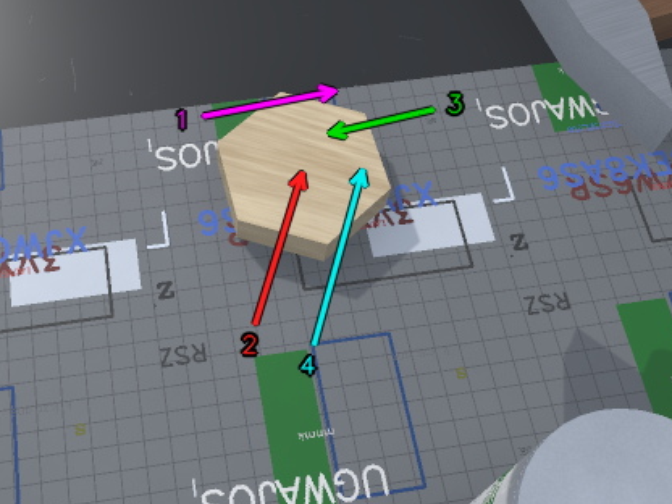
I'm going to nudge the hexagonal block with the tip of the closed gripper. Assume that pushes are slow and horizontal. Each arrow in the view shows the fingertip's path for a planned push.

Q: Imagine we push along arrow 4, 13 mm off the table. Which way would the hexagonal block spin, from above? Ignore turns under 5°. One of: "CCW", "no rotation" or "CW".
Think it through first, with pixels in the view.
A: The push goes from [314, 344] to [362, 171].
In the view, it goes mostly up.
The center of mass is at [301, 174]. Projected to the push's height, it's at [302, 169].
The push's line passes right of the center of mass.
Pushing up, right of the center of mass, turns it counterclockwise.
Answer: CCW
